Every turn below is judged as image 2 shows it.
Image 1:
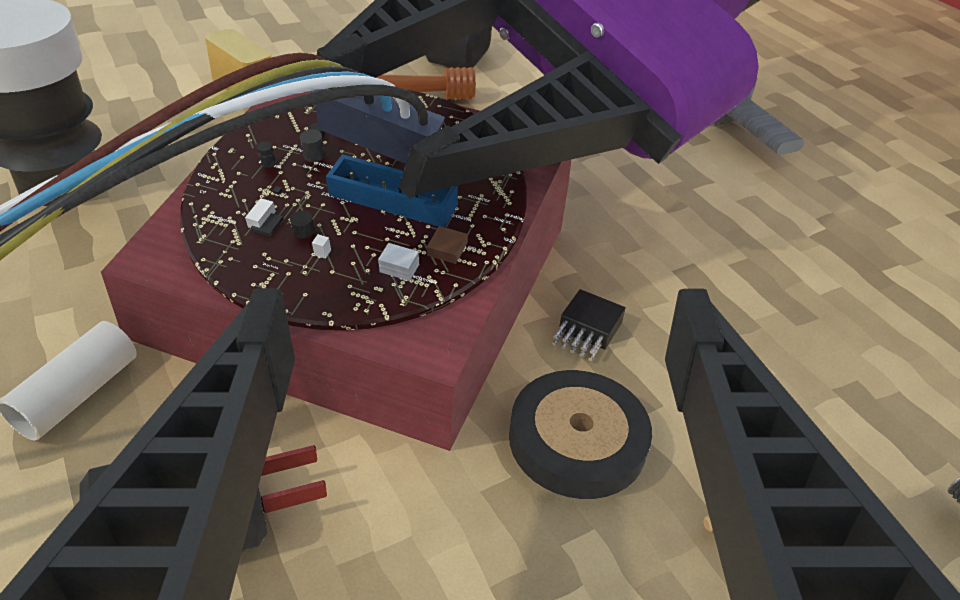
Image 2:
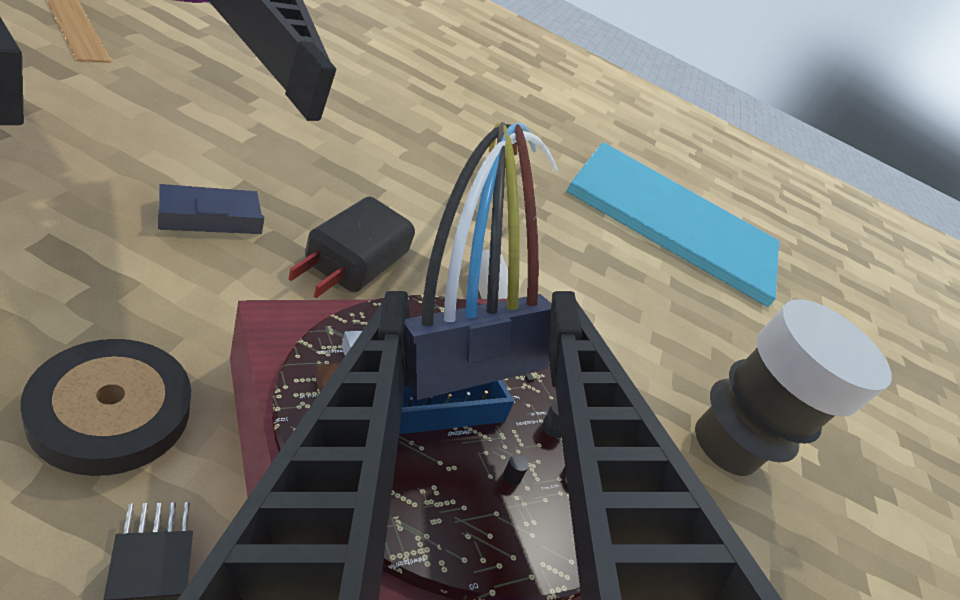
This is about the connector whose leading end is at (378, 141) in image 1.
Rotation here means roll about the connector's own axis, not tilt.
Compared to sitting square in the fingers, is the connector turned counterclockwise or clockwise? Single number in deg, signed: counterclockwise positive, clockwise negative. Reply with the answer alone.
25
